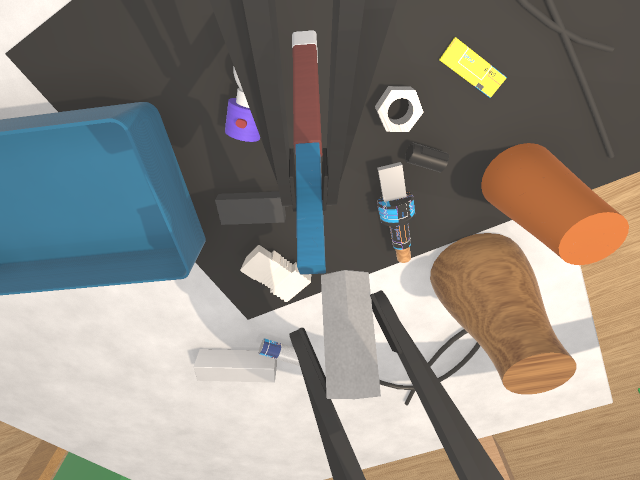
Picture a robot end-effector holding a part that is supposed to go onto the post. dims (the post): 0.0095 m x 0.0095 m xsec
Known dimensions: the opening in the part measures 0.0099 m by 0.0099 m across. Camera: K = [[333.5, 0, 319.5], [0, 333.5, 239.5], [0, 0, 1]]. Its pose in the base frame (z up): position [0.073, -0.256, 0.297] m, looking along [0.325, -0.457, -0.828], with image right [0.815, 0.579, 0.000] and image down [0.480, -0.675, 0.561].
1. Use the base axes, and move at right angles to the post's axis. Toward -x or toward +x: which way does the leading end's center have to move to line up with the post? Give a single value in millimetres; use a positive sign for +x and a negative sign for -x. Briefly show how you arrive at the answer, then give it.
Move to the right ≈ -11.4 mm, along [0.78, 0.62, -0.01]
Move away from the viewer ≈ -6.1 mm, along [0.52, -0.66, -0.54]
x: -11.4 × 0.78 + -6.1 × 0.52 = -12.1 mm
So: -12.1

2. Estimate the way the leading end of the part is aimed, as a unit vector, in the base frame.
[-0.38, 0.45, -0.81]

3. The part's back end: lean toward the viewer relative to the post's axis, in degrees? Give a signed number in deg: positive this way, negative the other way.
-3

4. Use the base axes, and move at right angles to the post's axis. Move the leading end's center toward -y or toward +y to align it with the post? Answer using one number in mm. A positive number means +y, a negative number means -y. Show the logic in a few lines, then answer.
Move to the right ≈ -11.4 mm, along [0.78, 0.62, -0.01]
Move away from the viewer ≈ -6.1 mm, along [0.52, -0.66, -0.54]
y: -11.4 × 0.62 + -6.1 × -0.66 = -3.0 mm
So: -3.0

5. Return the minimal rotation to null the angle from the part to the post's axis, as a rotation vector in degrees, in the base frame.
[-2, -2, 0]

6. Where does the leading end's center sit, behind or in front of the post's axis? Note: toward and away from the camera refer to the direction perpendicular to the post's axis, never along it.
Behind

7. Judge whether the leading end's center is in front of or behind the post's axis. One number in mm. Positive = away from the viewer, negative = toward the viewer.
6.1

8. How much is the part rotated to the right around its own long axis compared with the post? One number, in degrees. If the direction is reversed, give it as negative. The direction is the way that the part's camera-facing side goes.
0

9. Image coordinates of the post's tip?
(311, 269)

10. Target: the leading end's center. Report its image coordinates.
(344, 276)

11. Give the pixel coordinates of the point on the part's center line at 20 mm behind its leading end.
(348, 333)

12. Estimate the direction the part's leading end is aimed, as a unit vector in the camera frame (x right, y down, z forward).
[-0.05, -0.94, 0.34]

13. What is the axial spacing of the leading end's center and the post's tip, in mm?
1.1

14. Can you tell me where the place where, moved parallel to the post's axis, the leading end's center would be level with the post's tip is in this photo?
(344, 273)
